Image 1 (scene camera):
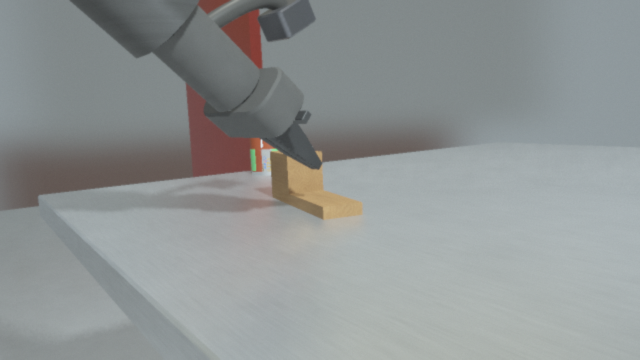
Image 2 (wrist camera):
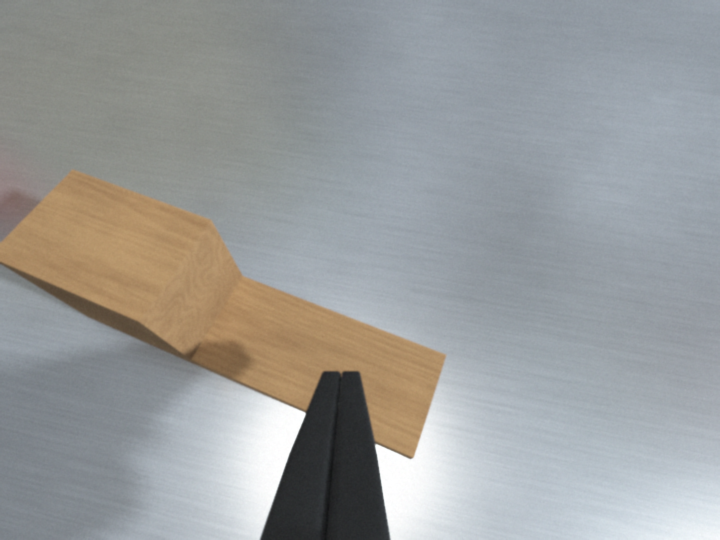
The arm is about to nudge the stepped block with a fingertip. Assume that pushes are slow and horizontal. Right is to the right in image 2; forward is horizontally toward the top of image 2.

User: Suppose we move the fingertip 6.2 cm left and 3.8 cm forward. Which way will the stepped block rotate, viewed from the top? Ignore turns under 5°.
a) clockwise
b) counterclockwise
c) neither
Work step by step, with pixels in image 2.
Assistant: The push goes from [341, 379] to [156, 265].
In image 2, it goes mostly left.
The center of mass is at [188, 297]. Projected to the push's height, it's at [161, 268].
The push's line passes through the center of mass.
Pushing left, through the center of mass, slides it with almost no turn.
Answer: c
